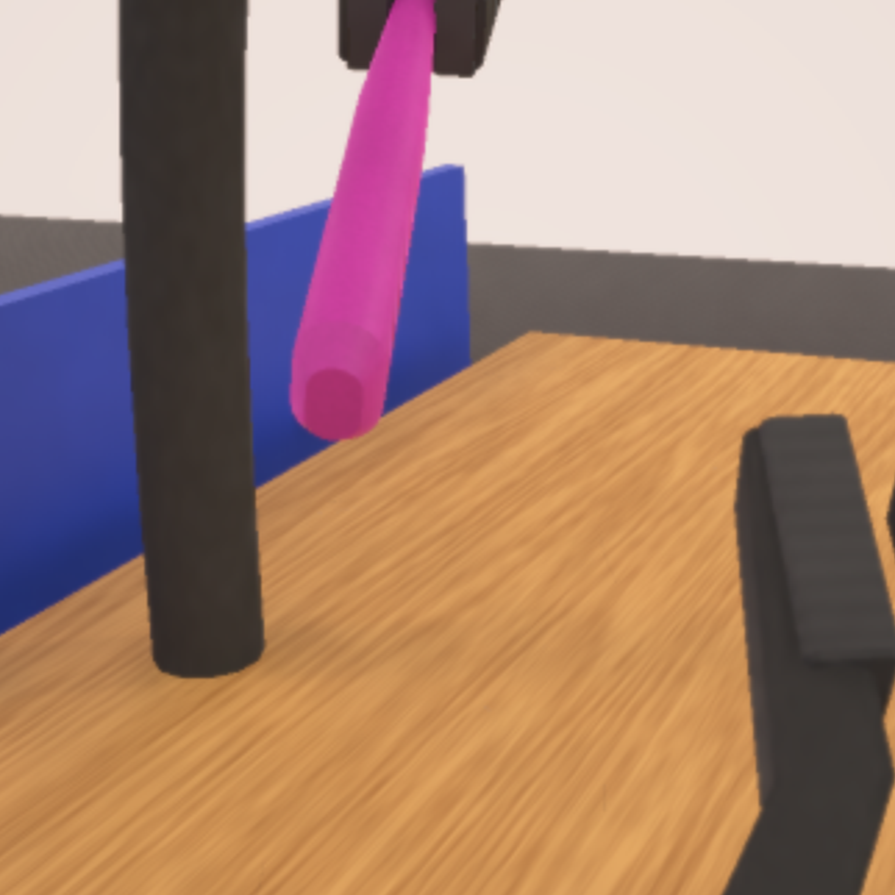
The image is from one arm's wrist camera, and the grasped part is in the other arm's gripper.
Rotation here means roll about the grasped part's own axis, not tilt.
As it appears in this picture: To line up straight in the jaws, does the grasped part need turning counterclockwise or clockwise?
counterclockwise
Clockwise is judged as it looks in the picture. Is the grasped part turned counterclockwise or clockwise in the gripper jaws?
clockwise
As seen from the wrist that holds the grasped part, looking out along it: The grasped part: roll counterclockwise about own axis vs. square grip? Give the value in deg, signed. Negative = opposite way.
4
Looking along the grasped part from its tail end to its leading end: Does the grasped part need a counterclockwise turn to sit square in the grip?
no
